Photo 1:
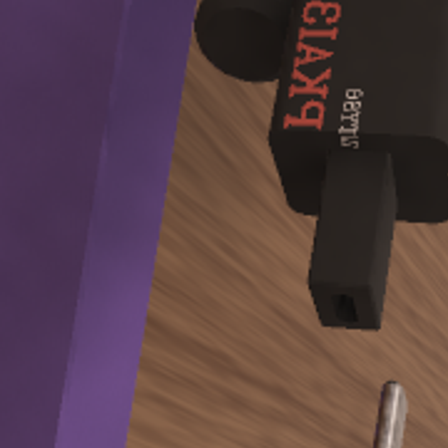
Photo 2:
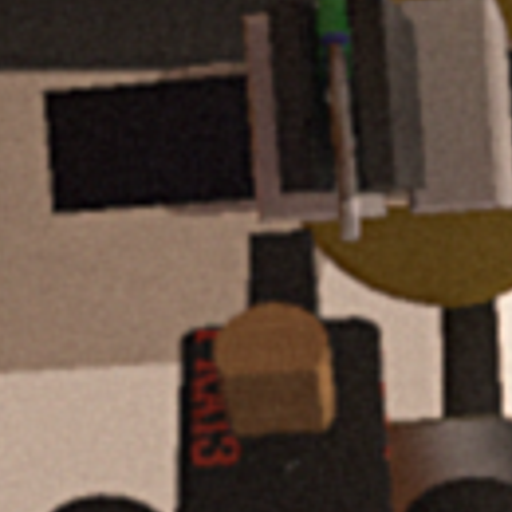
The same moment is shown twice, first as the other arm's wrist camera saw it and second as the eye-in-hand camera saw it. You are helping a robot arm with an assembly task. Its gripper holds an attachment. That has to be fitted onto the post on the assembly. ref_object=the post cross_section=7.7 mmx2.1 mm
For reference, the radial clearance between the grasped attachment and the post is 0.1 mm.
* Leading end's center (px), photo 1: (344, 308)
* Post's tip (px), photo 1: (395, 390)
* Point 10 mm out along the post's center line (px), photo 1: (409, 299)
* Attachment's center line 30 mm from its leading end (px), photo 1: (380, 68)
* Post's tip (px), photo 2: (349, 221)
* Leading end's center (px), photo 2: (285, 268)
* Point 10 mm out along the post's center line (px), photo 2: (354, 288)
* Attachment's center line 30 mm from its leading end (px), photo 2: (289, 506)
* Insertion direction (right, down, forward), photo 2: [-0.06, -0.75, 0.65]
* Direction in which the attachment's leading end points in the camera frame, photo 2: [-0.04, -0.74, 0.67]
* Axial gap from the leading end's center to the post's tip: 9.8 mm
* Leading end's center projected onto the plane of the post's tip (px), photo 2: (282, 201)
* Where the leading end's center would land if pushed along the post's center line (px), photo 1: (330, 394)
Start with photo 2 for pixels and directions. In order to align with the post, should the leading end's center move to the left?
No
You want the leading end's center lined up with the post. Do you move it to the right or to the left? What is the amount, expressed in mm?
Right, 7.3 mm
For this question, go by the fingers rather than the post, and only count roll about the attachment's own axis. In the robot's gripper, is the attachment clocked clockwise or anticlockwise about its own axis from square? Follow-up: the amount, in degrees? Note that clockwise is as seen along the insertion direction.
Anticlockwise, 4°
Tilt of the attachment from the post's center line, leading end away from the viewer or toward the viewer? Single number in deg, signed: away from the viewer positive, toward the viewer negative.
1
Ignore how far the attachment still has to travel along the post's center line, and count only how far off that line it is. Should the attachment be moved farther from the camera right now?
Yes
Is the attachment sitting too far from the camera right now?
No
